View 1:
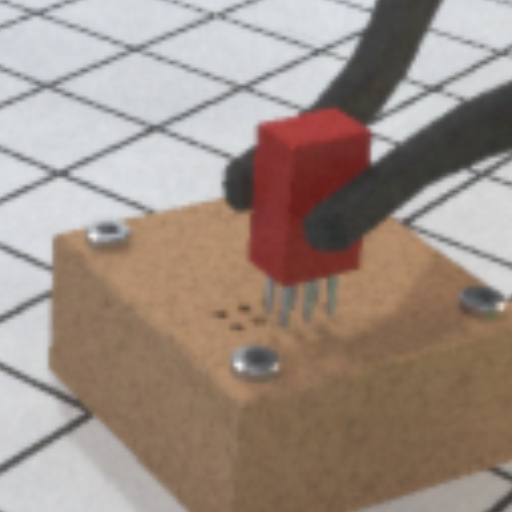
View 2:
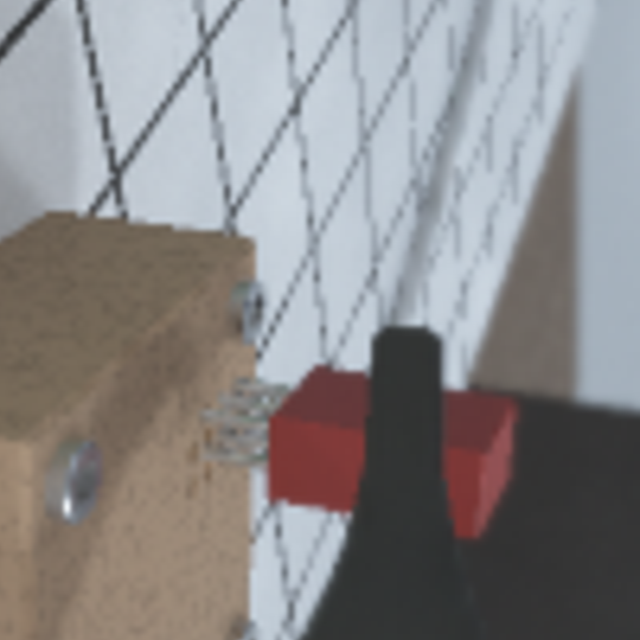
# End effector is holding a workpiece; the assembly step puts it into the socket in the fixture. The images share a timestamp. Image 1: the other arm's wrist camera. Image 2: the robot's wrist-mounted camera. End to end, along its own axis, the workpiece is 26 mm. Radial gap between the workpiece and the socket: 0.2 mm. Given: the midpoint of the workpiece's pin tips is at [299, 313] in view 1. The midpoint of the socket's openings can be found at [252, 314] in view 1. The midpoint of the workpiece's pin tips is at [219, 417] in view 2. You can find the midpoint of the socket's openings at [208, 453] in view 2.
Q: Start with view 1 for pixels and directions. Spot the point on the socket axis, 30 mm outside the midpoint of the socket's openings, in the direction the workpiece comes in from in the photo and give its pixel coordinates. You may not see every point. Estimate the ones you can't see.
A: [271, 100]

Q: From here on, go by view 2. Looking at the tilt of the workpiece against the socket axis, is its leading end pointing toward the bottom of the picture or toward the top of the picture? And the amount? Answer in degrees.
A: 1° up

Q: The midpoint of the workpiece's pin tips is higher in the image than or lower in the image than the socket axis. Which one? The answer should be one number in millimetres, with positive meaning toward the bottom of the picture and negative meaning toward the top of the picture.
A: -3.4

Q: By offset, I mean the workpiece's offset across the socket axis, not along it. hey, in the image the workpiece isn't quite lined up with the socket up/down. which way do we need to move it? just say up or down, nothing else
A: down

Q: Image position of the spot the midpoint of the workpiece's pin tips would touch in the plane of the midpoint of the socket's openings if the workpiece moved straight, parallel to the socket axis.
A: [194, 413]

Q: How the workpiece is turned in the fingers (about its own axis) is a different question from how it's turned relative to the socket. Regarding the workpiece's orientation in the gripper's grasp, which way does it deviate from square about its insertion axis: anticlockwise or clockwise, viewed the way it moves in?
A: Clockwise

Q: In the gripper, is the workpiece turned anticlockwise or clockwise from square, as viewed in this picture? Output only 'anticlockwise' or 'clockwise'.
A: clockwise

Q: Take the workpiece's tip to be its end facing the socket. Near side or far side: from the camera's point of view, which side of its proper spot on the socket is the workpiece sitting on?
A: Near side

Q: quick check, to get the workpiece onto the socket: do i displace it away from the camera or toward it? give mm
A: away from the camera, 5.5 mm

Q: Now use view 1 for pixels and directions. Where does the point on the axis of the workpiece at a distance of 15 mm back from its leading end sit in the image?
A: [308, 206]

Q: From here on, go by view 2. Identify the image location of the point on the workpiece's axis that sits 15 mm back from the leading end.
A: [379, 445]

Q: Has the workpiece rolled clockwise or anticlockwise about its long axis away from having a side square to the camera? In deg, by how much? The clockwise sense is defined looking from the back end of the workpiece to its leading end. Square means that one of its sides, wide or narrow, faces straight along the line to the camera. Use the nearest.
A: Hard to tell from this view: probably between 19° anticlockwise and 51° anticlockwise. I'd look again from closer, or from another side.

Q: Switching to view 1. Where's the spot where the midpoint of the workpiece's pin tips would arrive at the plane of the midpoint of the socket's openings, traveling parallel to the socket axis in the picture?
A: [297, 328]

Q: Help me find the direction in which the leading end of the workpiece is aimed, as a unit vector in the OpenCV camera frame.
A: [-0.04, 0.90, 0.43]

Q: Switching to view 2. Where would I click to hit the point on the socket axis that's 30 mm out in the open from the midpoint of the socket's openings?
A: [524, 504]

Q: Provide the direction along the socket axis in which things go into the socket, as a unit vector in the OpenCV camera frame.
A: [-0.97, -0.11, 0.19]

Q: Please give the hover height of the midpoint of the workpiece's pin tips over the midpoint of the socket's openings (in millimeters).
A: 2.3
